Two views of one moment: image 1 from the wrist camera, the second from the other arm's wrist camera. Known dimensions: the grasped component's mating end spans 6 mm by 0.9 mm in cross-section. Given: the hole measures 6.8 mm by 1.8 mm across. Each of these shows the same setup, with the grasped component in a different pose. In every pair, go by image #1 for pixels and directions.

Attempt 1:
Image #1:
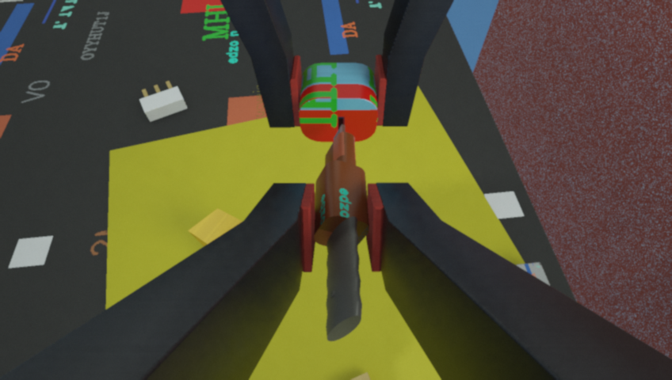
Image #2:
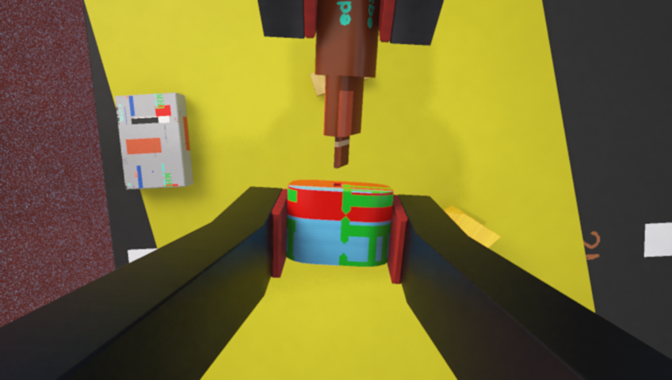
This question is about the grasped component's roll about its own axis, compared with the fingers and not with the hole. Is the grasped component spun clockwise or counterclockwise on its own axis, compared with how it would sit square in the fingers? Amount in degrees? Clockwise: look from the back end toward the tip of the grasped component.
clockwise, 24°
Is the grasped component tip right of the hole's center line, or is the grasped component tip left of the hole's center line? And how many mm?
left, 1 mm
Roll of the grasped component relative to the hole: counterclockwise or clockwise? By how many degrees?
clockwise, 24°
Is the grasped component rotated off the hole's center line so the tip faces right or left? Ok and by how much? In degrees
0°

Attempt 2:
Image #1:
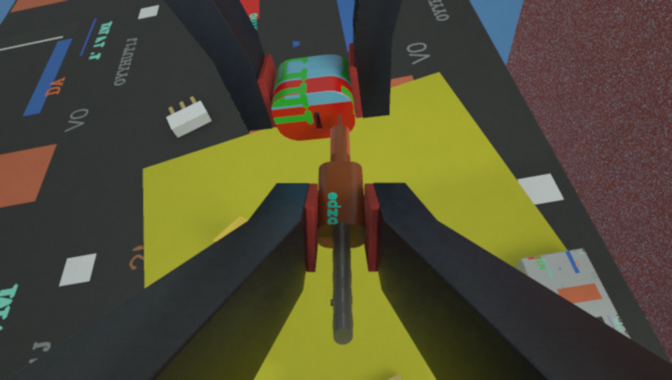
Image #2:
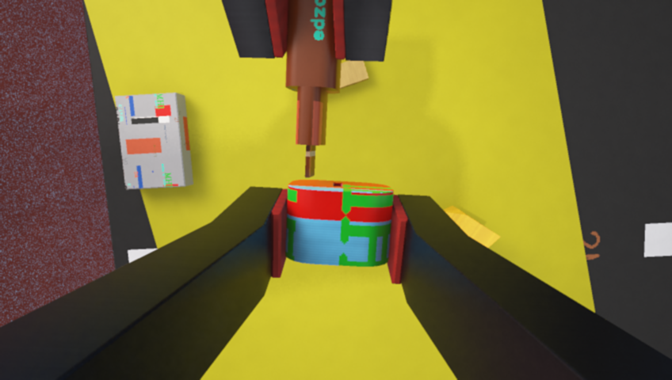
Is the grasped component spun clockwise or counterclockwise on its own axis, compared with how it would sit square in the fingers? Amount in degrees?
0°
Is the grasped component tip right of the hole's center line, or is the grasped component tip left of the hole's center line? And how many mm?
right, 6 mm
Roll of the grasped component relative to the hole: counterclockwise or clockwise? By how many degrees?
clockwise, 8°
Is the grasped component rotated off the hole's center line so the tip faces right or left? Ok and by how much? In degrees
0°
